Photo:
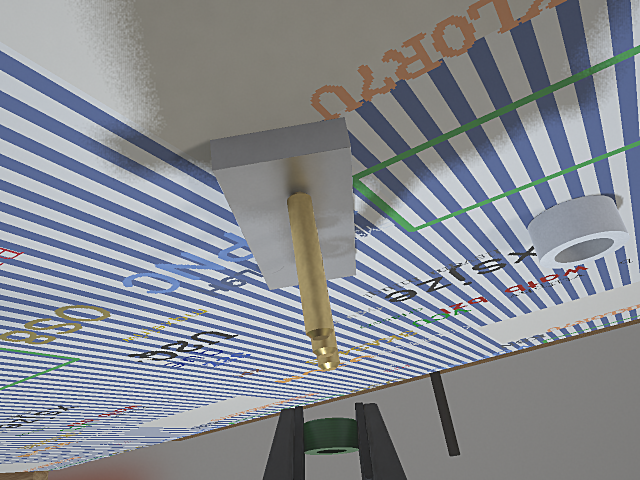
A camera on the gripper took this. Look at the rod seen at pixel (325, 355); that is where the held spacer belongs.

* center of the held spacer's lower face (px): (329, 422)
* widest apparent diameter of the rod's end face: 15 px
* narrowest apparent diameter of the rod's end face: 3 px
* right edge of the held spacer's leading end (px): (356, 420)
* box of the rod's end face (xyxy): [318, 353, 333, 357]
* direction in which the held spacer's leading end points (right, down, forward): [-0.05, -0.88, 0.48]
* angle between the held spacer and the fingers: 37°
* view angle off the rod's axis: 77°
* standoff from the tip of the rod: 13.6 mm
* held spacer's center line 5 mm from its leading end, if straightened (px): (333, 442)
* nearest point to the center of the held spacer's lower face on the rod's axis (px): (334, 412)
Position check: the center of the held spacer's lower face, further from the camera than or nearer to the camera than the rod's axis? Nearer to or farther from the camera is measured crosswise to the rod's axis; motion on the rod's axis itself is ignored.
further
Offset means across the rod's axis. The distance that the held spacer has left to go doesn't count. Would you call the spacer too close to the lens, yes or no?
No
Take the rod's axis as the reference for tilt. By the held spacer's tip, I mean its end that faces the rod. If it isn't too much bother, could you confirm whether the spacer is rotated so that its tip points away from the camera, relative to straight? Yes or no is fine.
Yes
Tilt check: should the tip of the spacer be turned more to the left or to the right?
left
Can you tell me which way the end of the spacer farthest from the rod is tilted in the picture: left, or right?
Left
